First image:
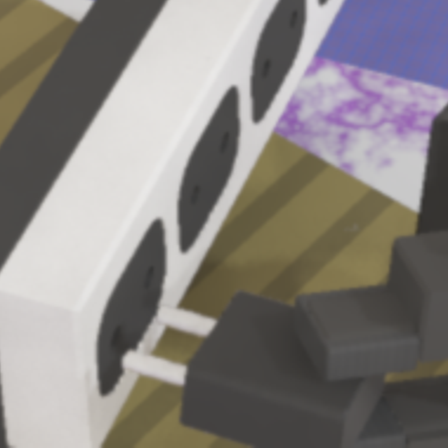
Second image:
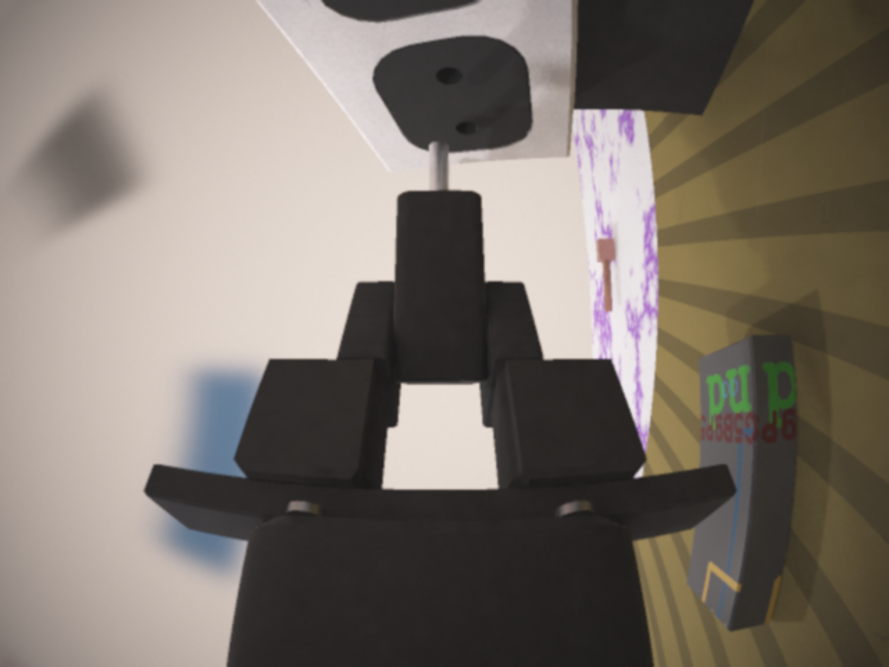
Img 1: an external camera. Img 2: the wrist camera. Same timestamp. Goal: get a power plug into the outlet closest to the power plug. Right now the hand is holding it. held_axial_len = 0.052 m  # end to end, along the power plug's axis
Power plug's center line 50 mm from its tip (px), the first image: (355, 399)
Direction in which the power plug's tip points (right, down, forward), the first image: [-0.94, -0.24, 0.23]
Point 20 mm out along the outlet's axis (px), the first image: (214, 330)
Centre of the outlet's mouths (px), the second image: (458, 104)
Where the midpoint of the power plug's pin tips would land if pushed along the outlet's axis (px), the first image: (107, 325)
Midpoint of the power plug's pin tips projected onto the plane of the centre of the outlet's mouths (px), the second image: (439, 140)

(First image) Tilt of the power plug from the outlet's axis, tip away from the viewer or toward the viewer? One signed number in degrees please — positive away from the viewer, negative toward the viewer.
-1.5
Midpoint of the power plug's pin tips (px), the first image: (142, 335)
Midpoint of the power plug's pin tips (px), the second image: (438, 167)

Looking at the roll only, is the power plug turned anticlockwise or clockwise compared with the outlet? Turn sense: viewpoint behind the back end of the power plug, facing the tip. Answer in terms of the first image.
Clockwise

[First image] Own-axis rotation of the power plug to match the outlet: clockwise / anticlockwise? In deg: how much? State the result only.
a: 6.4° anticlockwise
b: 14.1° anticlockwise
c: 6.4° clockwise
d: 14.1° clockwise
b
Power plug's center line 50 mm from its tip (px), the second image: (440, 372)
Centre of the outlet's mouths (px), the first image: (132, 307)

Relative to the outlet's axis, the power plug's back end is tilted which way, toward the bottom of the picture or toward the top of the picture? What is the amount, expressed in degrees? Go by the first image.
Down, 0.7°
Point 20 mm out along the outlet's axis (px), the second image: (458, 177)
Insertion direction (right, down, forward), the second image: [0.02, -0.99, 0.12]

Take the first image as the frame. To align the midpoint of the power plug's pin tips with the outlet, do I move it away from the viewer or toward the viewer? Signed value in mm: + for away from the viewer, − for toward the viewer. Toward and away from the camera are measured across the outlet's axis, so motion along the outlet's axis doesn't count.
+14

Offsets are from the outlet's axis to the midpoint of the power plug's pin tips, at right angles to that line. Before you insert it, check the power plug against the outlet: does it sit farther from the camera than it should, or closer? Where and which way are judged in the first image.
Closer

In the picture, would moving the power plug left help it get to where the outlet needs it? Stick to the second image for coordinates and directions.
No

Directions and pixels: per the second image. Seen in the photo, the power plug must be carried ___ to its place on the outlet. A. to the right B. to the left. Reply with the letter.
A
